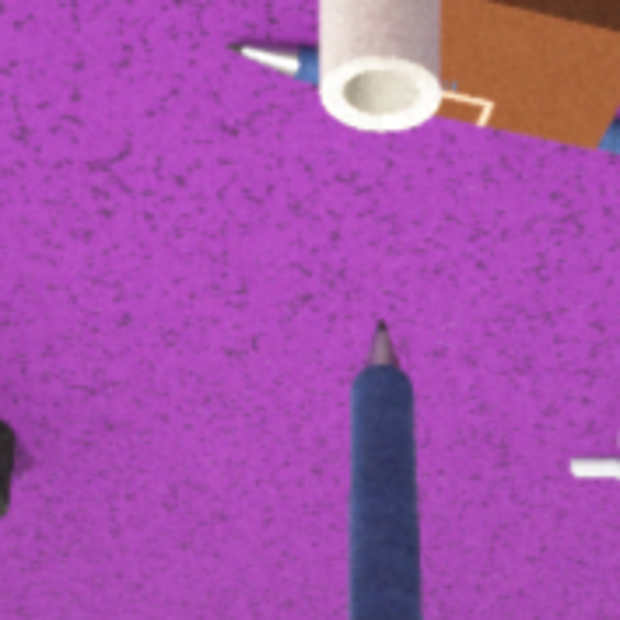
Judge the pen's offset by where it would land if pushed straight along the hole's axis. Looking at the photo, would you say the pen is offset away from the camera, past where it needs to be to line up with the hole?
Yes

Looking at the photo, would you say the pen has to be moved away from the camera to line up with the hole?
No

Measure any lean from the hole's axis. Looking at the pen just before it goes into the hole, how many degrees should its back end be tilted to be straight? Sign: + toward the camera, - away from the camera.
-34°
